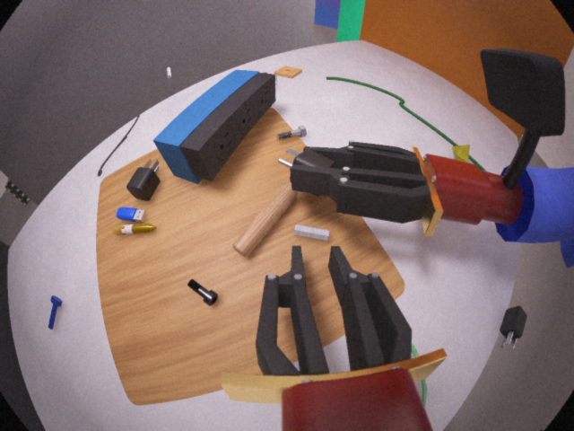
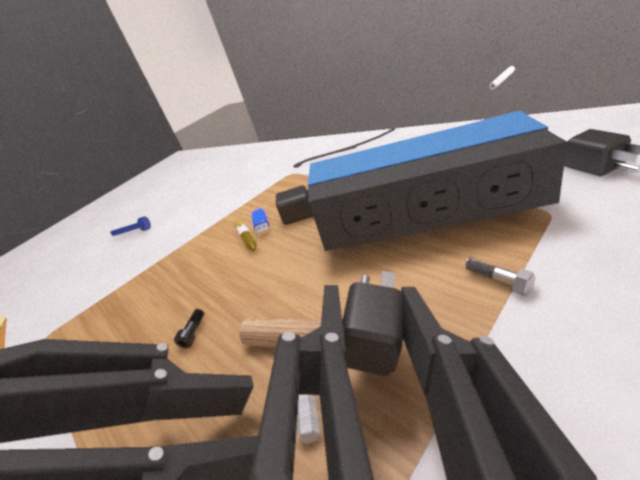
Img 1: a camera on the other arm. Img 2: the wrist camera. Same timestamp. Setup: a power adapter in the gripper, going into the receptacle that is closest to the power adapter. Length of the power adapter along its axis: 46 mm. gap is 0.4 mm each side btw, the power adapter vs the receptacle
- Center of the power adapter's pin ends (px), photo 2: (376, 279)
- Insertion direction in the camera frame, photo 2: [0.02, -0.56, 0.83]
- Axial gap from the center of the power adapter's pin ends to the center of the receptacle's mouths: 61.8 mm

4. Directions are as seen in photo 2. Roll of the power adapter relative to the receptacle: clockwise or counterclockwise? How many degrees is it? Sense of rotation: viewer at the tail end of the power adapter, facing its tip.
17 degrees clockwise
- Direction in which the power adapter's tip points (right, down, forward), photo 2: [0.21, -0.58, 0.78]

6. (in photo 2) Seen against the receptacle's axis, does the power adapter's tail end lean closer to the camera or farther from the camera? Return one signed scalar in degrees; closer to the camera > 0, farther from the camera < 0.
0
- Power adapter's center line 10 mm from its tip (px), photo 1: (292, 162)
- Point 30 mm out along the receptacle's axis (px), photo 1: (251, 149)
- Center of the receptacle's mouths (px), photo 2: (365, 217)
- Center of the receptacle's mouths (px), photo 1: (225, 142)
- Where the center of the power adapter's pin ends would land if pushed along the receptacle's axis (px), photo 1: (225, 143)
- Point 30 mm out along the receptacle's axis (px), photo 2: (370, 243)
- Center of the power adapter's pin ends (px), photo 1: (282, 157)
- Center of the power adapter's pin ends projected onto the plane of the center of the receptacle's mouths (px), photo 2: (365, 217)
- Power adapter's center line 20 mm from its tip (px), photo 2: (373, 309)

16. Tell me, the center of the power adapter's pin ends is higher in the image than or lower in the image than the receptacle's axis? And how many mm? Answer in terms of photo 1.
0.3 mm lower
